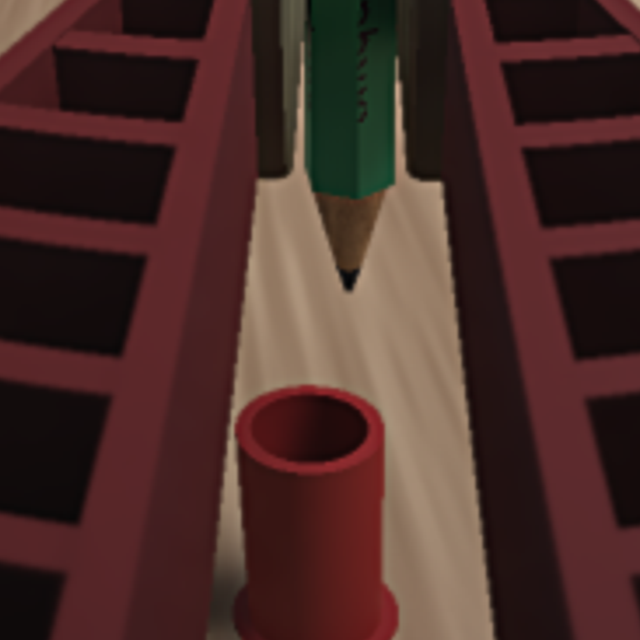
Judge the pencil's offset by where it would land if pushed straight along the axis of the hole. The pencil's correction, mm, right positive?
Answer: -4.0 mm
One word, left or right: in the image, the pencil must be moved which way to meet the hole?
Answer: left
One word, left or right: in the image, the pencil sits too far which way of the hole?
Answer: right
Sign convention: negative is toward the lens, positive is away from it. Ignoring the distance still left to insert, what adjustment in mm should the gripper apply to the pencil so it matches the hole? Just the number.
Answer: 2.0
